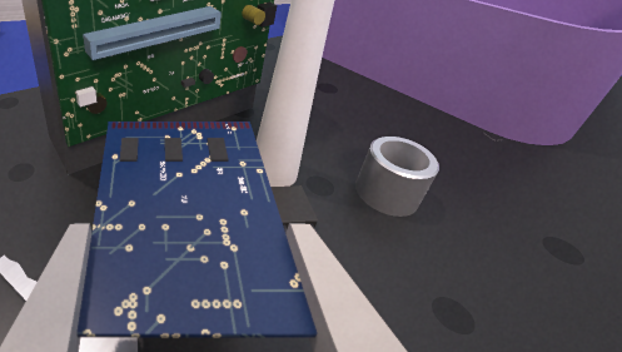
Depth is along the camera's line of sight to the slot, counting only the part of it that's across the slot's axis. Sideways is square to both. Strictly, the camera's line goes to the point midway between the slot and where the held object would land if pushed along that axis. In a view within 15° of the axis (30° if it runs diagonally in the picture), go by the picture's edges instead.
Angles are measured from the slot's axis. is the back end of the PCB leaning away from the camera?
no
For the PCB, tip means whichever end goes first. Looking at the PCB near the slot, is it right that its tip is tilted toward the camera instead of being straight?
No
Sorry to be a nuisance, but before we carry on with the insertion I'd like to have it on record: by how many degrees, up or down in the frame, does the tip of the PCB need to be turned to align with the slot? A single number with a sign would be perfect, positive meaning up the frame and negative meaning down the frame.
-22.2°
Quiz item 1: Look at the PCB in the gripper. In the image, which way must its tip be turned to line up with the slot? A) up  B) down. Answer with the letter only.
B
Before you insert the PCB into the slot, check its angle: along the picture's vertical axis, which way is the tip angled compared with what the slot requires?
Up
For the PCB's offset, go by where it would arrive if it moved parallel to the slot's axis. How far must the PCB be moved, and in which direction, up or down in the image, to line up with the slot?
19 mm up
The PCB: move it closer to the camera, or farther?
Closer
